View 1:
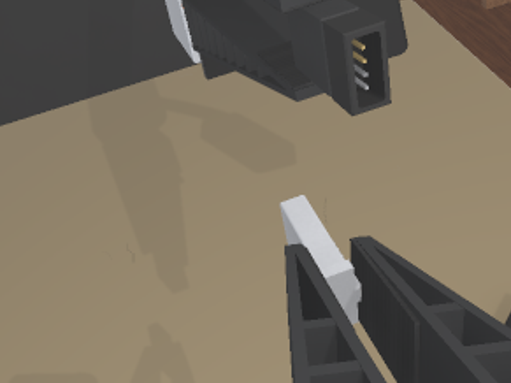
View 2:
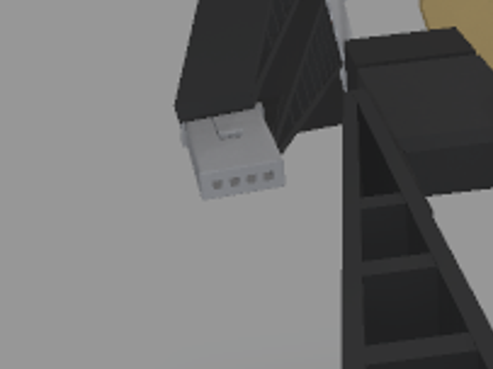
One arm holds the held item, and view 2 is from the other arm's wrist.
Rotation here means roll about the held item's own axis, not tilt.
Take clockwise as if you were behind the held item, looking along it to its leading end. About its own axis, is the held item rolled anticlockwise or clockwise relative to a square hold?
Anticlockwise

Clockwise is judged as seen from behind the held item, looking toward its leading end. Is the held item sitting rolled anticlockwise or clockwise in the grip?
Anticlockwise
